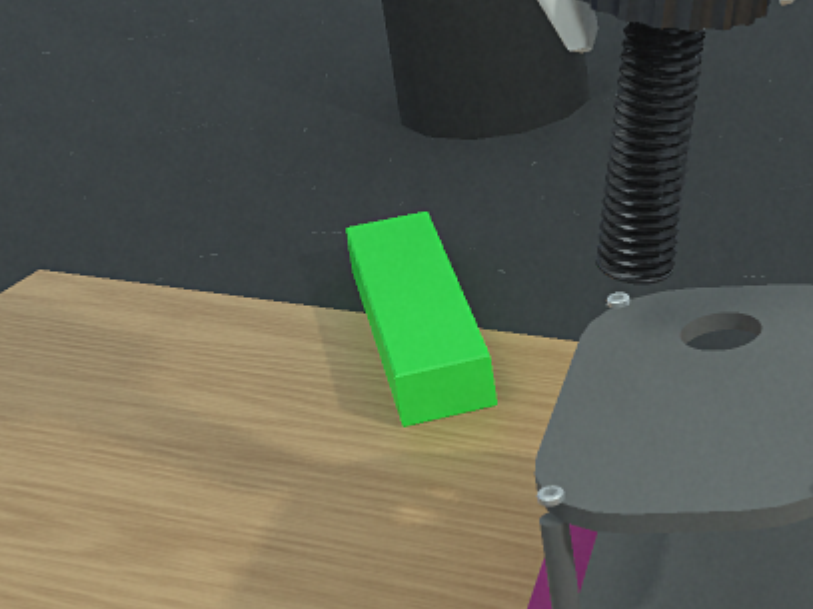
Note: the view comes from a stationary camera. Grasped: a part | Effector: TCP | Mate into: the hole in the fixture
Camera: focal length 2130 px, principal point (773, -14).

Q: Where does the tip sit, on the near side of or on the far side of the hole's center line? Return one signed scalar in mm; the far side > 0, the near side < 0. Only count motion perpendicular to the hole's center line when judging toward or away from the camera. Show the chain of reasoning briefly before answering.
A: Tip at (634, 267), hole at (721, 331)
Gap along the axis ≈ 12.7 mm
Pushed straight in, it lands at (641, 325)
Its miss has a component of 15.9 px to the far side
Scale that way ≈ 2.28 px/mm
Offset = 15.9 / 2.28 = 7.0 mm
So: 7.0
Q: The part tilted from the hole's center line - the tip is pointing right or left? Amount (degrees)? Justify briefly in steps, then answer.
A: Tip at (634, 267)
50 mm back along its center line: (664, 32)
If it were straight, that would be at (605, 30)
The difference has a component of 58.1 px right
At about 5.25 px/mm, that's 58.1 / 5.25 = 11.1 mm
Its tail end leans asin(11.1 / 50) = 13° that way, so its tip points left
So: 13 degrees left
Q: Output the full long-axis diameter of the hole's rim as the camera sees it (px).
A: 82
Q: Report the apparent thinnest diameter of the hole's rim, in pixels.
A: 37
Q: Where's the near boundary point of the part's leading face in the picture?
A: (635, 284)
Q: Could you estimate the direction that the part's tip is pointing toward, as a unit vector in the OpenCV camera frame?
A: [-0.13, 0.94, 0.31]
